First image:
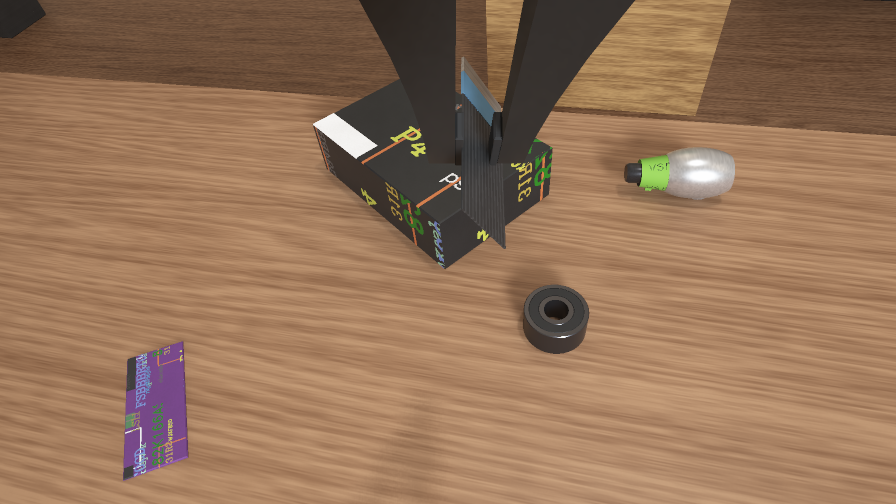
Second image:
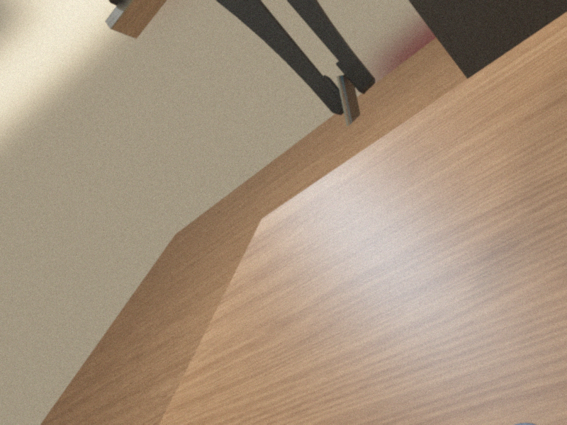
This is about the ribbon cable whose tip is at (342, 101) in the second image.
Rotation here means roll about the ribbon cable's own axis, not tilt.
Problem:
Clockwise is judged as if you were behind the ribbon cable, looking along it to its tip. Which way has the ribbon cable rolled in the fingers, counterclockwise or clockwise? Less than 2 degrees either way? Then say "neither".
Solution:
counterclockwise
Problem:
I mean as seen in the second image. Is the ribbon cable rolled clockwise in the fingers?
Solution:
yes
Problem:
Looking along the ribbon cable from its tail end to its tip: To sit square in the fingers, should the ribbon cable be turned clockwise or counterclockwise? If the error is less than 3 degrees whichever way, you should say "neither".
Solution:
clockwise
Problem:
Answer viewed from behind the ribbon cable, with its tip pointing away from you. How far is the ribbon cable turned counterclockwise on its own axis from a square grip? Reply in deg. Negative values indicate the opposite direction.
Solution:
31
